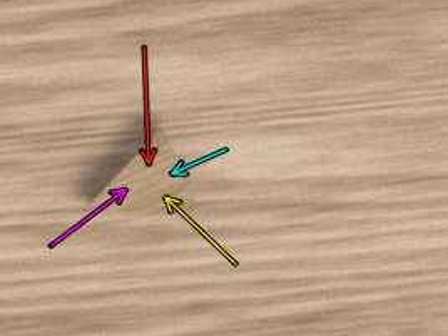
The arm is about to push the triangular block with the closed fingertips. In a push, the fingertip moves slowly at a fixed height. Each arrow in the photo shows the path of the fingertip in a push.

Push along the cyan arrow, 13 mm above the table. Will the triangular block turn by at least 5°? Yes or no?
No
